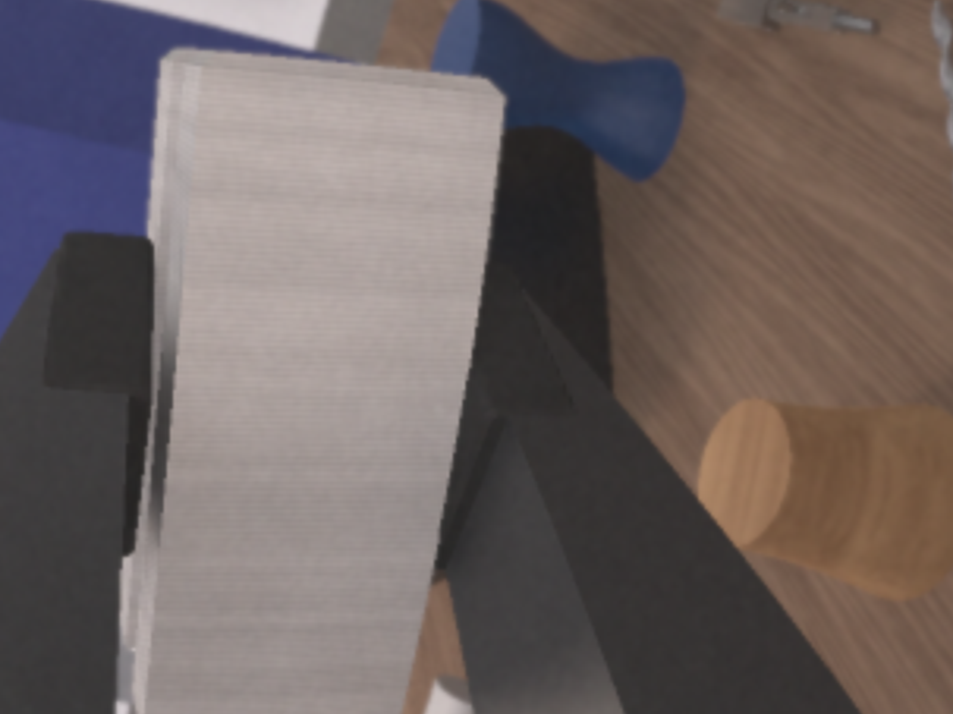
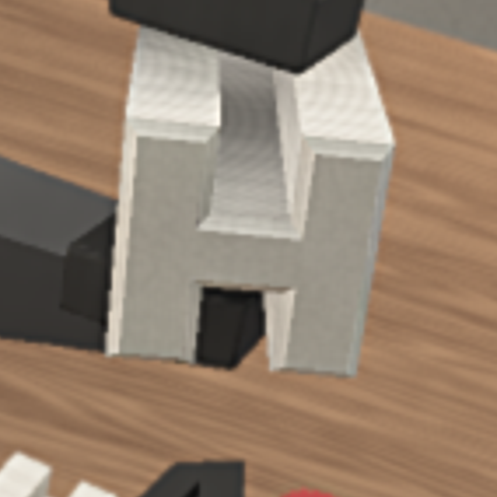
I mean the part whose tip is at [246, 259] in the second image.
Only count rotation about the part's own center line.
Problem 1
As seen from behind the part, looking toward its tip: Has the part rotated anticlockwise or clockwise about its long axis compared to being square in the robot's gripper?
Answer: clockwise

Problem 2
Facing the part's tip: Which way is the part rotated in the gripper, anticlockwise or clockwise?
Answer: anticlockwise

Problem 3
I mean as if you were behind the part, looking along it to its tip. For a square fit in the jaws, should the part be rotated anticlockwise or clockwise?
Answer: anticlockwise
